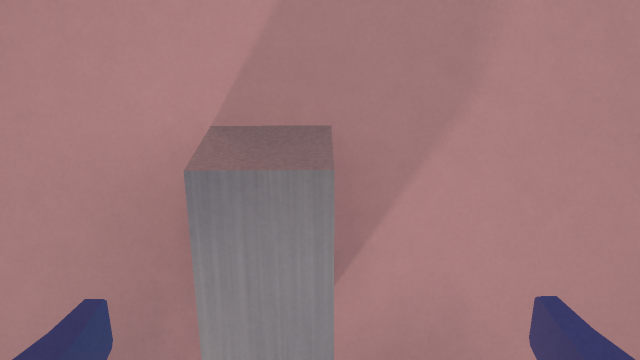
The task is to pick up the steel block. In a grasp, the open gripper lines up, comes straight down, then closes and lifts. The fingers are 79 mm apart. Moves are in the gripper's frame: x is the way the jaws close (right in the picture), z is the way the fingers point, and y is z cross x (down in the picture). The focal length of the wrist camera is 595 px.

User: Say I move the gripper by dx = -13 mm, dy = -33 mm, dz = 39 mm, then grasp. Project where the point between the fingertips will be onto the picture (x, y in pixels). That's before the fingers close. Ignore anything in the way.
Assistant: [263, 97]

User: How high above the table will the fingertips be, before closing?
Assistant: 17 mm

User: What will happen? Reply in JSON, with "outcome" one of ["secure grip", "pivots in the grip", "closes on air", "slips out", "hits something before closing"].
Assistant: {"outcome": "closes on air"}

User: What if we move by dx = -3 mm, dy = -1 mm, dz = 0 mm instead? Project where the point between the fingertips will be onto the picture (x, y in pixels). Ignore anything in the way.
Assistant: [302, 315]

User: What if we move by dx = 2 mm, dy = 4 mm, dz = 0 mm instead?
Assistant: [329, 337]

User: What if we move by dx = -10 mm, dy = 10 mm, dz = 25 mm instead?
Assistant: [279, 292]

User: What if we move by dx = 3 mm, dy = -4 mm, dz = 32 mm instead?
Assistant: [332, 224]
